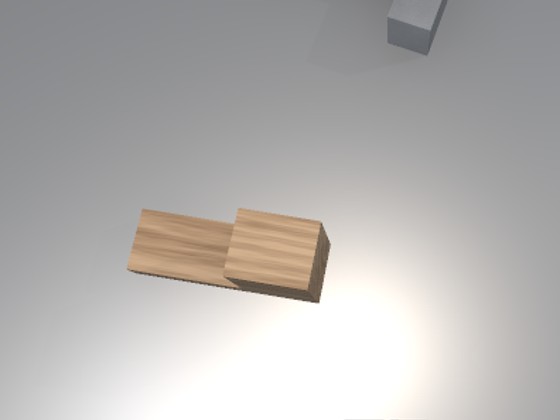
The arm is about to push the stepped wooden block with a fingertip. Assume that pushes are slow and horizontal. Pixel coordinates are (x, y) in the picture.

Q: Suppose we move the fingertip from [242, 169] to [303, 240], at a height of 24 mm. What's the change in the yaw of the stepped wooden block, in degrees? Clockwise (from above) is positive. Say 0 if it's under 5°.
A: 32
